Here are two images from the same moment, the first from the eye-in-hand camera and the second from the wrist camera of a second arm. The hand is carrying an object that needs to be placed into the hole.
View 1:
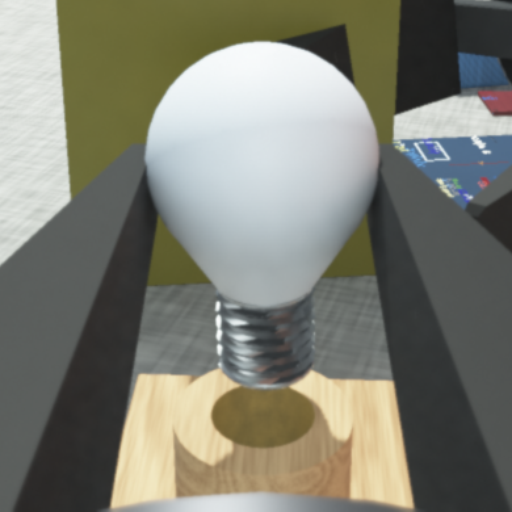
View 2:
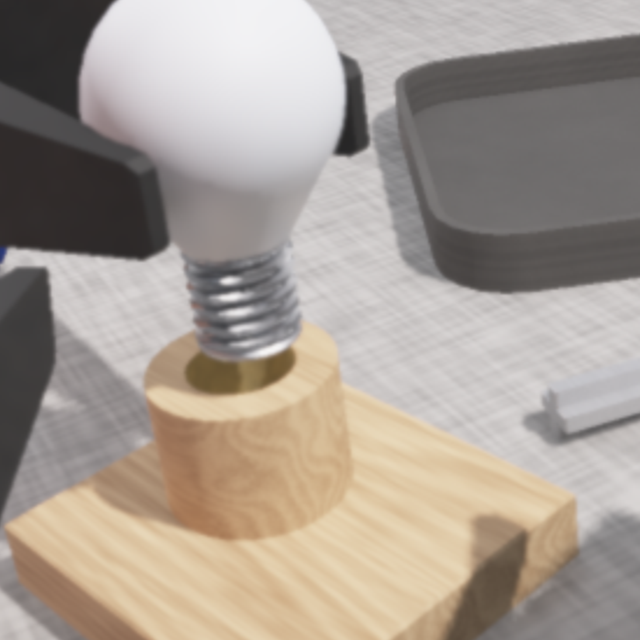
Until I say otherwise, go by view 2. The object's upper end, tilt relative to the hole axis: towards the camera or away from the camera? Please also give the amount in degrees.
1 degree away
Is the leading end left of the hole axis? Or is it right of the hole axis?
right
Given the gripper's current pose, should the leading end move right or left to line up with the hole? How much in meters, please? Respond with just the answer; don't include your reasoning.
0.002 m left
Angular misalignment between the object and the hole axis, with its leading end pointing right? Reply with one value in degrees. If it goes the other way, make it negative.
-1
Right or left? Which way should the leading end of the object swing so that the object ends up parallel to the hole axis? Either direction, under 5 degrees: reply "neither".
neither
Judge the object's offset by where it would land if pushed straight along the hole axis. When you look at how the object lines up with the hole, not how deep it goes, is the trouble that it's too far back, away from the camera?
No
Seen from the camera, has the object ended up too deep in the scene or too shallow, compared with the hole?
Too shallow
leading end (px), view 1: (267, 363)
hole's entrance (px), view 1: (262, 413)
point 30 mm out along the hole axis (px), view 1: (262, 259)
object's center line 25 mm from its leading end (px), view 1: (264, 235)
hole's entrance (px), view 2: (240, 364)
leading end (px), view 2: (250, 336)
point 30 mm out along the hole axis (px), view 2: (210, 192)
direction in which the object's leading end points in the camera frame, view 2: [0.10, 0.90, 0.41]
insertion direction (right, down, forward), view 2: [0.11, 0.89, 0.43]
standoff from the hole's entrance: 0.007 m
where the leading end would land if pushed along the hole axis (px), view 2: (256, 375)
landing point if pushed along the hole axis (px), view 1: (266, 397)
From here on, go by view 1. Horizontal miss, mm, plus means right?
1 mm
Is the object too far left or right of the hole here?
right
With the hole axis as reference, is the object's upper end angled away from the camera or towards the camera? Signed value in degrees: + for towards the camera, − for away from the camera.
1
